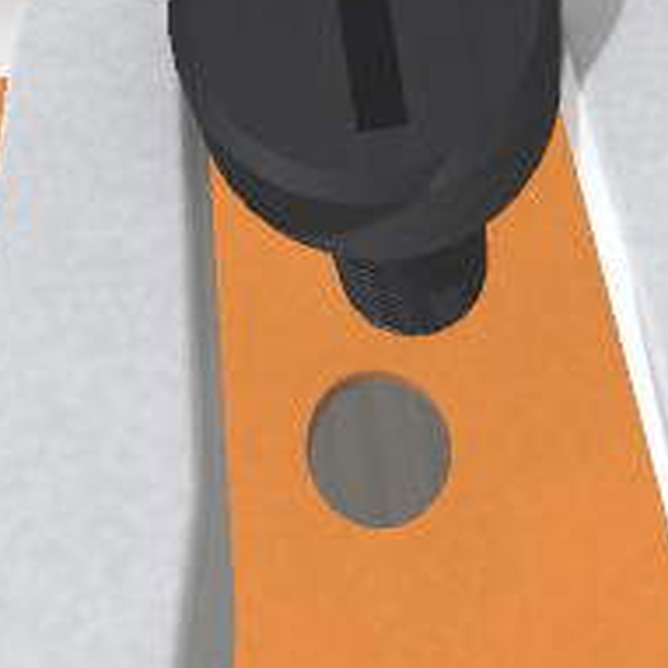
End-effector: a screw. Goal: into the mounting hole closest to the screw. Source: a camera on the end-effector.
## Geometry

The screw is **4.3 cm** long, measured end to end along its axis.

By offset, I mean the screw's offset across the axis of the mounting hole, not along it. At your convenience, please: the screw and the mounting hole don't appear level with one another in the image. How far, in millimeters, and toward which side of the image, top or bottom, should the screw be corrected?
Toward the bottom, 5.9 mm
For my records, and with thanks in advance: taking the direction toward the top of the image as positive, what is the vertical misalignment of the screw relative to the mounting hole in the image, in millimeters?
+5.9 mm
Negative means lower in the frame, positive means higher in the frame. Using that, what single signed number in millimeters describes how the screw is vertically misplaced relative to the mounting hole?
+5.9 mm
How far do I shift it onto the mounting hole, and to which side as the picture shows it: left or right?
4.0 mm to the left
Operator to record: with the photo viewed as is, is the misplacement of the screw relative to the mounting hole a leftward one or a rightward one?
Rightward
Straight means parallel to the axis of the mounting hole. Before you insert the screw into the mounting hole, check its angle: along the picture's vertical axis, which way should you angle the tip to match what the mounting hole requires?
Up
